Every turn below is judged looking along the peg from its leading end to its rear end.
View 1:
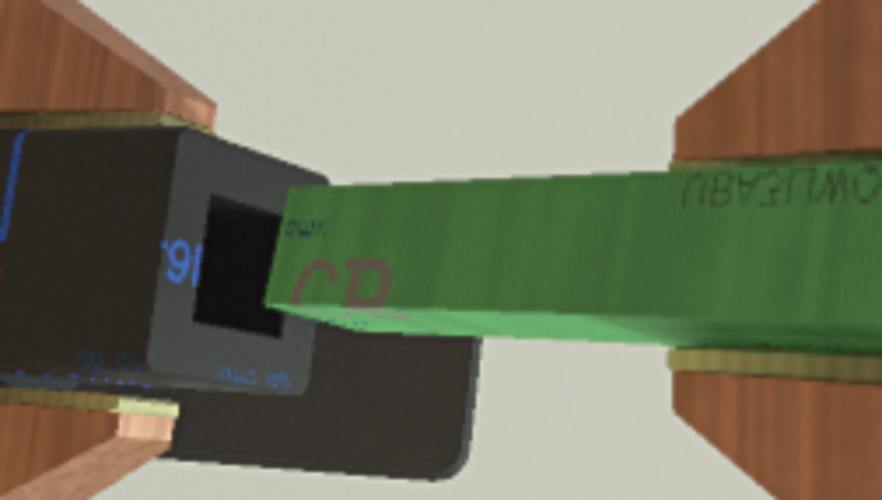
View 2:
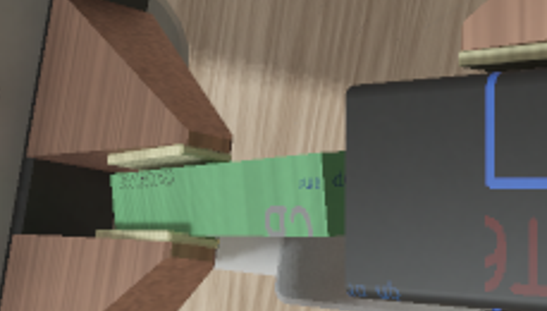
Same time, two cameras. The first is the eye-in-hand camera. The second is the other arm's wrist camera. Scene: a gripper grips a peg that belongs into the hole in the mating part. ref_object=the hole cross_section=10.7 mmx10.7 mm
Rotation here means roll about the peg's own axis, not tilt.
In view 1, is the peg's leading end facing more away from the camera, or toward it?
Away
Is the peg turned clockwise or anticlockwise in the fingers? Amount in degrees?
14° anticlockwise
